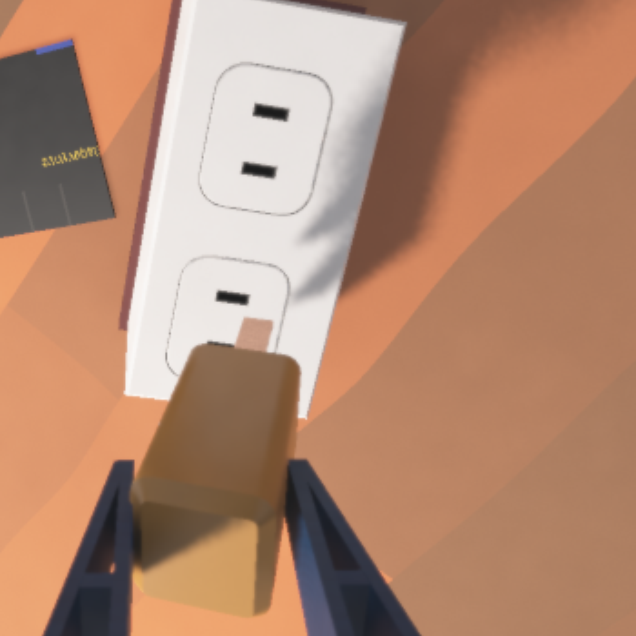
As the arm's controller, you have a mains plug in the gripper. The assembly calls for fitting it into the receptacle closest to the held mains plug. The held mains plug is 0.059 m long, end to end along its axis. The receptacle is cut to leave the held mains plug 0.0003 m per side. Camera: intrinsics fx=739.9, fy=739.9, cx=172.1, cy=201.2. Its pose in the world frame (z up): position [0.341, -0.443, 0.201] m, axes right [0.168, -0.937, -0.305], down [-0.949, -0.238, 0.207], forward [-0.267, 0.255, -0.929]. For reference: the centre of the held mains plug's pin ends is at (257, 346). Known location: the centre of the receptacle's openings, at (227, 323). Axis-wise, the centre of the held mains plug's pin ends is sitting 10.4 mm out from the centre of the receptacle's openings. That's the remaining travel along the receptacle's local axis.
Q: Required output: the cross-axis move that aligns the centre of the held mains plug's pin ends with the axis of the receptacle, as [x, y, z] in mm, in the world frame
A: [-0.2, 5.2, 1.9]
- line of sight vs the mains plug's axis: 32°

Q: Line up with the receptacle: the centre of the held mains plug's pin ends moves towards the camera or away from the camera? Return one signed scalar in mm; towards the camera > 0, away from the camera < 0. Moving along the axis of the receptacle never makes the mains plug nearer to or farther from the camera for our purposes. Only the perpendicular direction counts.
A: 2.1

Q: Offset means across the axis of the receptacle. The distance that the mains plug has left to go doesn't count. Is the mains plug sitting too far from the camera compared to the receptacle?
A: Yes

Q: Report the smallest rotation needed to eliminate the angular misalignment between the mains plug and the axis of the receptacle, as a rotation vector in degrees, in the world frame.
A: [16, 7, 2]

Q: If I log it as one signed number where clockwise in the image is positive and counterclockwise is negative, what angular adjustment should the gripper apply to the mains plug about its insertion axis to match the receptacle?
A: 9°
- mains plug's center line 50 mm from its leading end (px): (210, 514)
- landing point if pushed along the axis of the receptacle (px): (251, 325)
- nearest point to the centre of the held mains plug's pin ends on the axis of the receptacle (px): (232, 344)
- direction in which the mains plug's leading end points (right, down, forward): [0.25, -0.34, 0.91]
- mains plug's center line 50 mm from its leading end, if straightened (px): (306, 501)

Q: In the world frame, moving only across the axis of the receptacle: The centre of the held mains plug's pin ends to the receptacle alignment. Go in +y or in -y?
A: +y

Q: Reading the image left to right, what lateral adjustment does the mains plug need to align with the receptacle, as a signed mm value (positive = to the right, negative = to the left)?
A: -5.1 mm

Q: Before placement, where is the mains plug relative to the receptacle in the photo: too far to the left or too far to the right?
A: It's too far to the right.

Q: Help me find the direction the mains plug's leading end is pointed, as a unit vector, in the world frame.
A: [0.12, 0.08, -0.99]
